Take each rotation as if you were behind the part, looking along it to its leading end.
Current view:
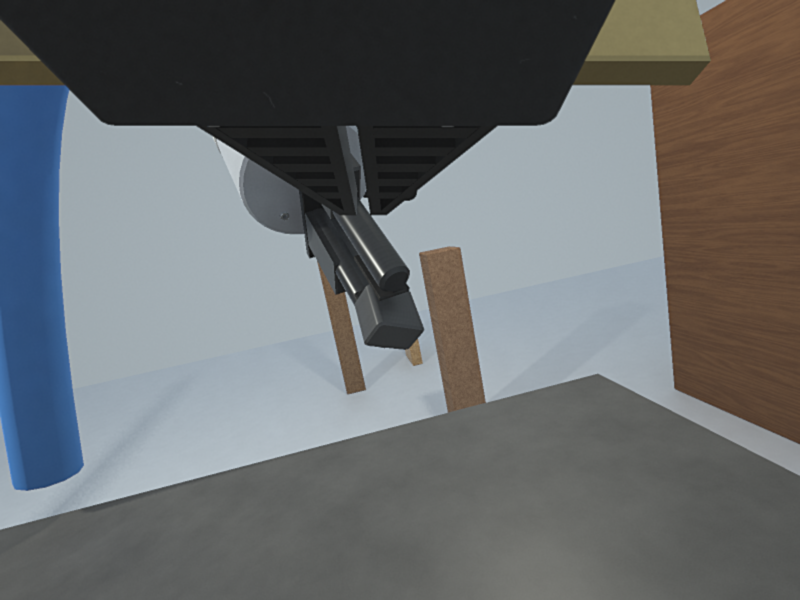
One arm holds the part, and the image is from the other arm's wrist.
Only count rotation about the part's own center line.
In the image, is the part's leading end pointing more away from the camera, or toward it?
Toward
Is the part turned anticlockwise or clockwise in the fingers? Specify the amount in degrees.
Anticlockwise, 26 degrees
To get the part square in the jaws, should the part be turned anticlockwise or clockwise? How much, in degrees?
Clockwise, 26 degrees
